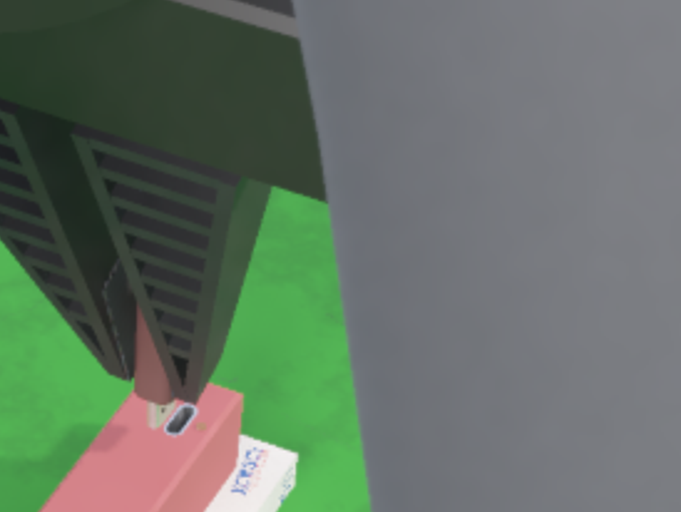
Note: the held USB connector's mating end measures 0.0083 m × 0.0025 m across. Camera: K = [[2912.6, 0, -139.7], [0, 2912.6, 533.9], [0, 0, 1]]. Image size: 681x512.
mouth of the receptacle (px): (180, 420)
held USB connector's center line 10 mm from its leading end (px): (163, 373)
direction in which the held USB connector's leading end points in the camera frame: [0.04, 0.76, 0.65]
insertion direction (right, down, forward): [0.03, 0.72, 0.69]
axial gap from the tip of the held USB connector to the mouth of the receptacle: 6 mm
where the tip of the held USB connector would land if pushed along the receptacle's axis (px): (160, 440)
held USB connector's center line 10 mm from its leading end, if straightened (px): (163, 375)
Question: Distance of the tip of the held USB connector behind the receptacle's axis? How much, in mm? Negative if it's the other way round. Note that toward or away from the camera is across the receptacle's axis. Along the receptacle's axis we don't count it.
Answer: -6
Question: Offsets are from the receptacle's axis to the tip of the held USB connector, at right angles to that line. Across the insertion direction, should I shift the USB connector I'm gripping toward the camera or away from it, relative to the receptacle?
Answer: I should shift it away from the camera.
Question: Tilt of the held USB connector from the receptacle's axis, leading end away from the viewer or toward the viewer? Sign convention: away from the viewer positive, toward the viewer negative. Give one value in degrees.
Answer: -3
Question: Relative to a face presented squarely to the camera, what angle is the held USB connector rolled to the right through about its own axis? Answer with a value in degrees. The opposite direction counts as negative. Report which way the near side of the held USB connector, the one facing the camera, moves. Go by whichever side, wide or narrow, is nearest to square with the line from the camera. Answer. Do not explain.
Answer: -25
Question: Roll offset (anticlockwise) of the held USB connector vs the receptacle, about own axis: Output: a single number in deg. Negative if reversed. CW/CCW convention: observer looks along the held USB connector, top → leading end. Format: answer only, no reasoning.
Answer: -1
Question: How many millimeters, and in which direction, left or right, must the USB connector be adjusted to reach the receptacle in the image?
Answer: 4 mm, right
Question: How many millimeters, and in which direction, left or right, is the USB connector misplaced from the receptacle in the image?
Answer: 4 mm, left
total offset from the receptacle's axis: 7 mm
